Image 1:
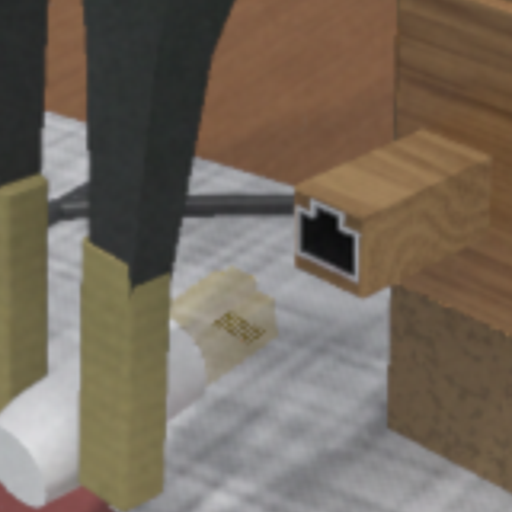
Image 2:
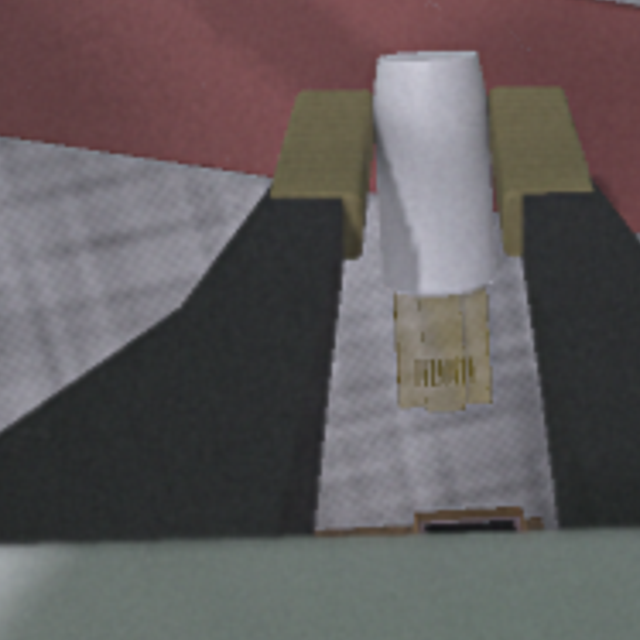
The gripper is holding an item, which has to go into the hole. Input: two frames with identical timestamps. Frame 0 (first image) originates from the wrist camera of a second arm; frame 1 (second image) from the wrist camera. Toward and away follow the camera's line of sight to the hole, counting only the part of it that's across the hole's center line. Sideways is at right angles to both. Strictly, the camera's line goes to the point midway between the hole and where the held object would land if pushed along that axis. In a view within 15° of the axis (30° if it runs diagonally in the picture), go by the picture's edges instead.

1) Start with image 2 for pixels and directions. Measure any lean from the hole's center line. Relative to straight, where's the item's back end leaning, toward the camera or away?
It's leaning away from the camera.
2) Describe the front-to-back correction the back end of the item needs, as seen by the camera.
Leaning toward the camera
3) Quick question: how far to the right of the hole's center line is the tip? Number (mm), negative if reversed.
-3.0
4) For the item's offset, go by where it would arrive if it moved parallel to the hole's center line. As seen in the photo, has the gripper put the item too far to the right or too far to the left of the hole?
It has put it too far to the left.
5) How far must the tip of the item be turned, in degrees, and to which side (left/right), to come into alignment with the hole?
2 degrees, left
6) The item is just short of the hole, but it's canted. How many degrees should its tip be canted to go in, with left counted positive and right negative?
+2°
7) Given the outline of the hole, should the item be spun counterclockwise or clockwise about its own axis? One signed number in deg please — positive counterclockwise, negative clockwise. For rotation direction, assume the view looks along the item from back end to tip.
2
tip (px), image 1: (248, 301)
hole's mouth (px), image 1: (327, 243)
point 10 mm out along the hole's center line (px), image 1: (280, 266)
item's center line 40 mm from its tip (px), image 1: (35, 450)
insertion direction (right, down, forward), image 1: [0.69, -0.28, 0.67]
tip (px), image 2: (445, 397)
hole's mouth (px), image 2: (471, 536)
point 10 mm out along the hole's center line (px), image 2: (470, 467)
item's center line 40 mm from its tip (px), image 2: (429, 85)
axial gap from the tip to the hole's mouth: 19.4 mm
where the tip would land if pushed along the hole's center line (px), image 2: (448, 533)
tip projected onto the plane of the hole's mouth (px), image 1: (341, 256)
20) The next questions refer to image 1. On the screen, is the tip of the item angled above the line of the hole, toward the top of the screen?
Yes
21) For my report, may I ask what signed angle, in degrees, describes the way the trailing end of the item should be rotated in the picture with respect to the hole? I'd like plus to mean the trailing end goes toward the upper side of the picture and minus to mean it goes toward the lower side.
+8°
